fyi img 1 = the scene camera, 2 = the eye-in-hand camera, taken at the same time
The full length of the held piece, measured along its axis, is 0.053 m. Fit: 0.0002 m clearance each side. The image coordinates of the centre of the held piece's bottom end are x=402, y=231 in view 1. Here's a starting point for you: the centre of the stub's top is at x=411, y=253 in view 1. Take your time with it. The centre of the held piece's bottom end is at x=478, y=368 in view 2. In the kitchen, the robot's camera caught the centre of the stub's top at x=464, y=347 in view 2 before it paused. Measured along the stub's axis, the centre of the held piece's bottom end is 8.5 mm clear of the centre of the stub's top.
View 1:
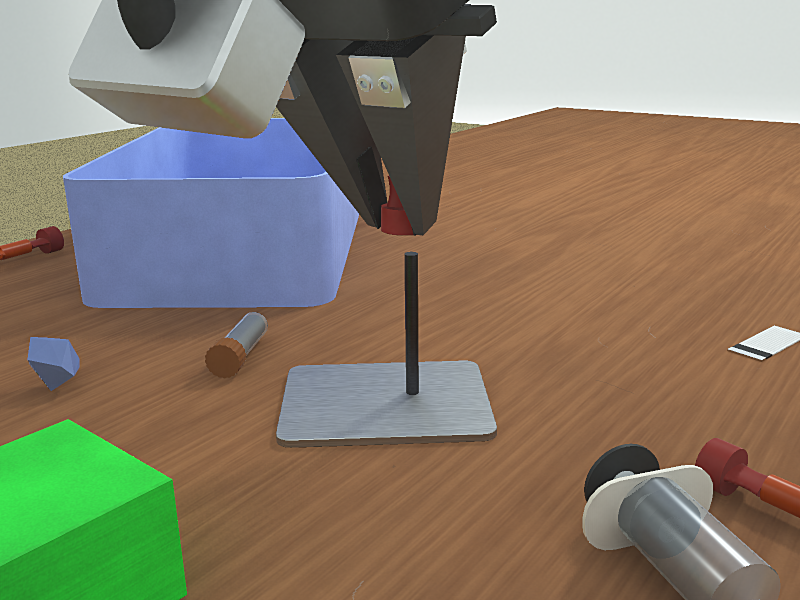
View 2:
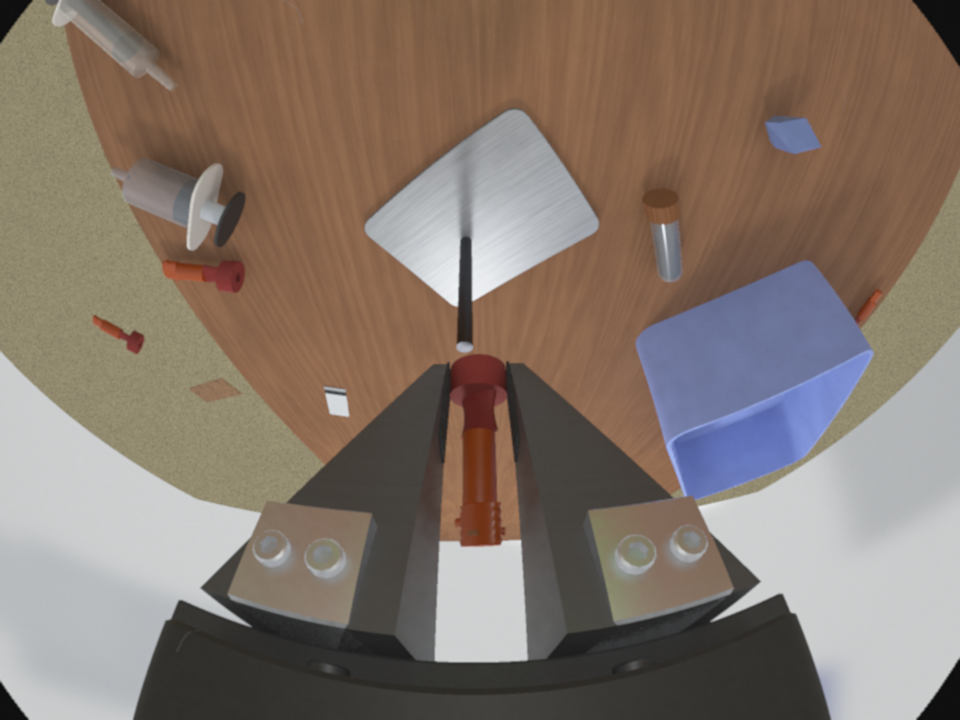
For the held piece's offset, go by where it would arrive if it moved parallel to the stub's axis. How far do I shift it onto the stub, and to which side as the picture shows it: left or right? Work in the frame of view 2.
4 mm to the left
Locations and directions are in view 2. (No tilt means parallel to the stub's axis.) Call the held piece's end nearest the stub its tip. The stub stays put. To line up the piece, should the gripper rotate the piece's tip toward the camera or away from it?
Rotate the tip 4° away from the camera.
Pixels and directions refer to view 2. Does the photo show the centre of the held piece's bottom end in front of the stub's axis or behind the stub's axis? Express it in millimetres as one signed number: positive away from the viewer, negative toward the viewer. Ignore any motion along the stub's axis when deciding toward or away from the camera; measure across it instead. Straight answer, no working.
0
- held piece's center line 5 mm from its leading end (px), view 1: x=402, y=218
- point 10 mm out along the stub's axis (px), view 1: x=410, y=229
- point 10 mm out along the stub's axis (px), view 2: x=464, y=372
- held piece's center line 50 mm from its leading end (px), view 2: x=480, y=536
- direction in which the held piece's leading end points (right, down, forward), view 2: [0.00, -0.84, 0.54]
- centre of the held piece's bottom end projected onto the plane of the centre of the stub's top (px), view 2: x=477, y=347
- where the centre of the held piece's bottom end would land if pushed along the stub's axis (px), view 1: x=402, y=251
